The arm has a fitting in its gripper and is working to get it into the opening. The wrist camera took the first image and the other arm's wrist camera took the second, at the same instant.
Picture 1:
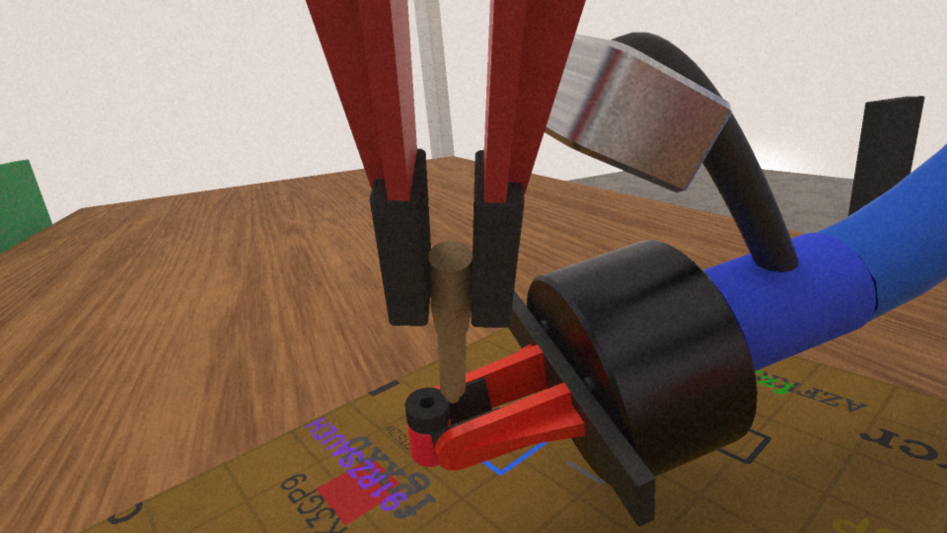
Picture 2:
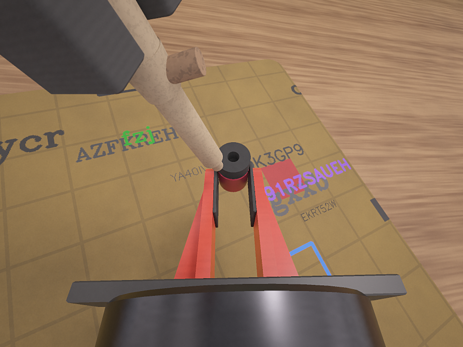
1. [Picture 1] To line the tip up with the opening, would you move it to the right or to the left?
left
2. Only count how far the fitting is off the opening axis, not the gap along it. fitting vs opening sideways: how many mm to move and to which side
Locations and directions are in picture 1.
8.6 mm, left
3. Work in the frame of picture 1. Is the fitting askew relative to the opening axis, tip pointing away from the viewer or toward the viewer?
away
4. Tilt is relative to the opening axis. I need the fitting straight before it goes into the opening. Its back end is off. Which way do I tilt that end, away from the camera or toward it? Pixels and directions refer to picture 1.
Away from the camera.
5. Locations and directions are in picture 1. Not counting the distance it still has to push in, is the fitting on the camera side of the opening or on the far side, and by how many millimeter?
On the camera side, 4.5 mm.
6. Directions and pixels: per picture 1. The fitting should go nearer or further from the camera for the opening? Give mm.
Further, 4.5 mm.
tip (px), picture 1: (452, 397)
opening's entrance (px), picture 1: (426, 402)
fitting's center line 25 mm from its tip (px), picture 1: (452, 353)
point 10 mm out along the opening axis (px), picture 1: (424, 380)
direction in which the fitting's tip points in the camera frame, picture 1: [-0.02, 0.69, 0.72]
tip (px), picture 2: (217, 166)
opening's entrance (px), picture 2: (233, 156)
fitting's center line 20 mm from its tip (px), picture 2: (195, 135)
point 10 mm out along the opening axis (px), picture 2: (233, 143)
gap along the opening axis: 5.8 mm
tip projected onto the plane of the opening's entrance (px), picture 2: (218, 172)
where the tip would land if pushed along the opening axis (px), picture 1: (453, 410)
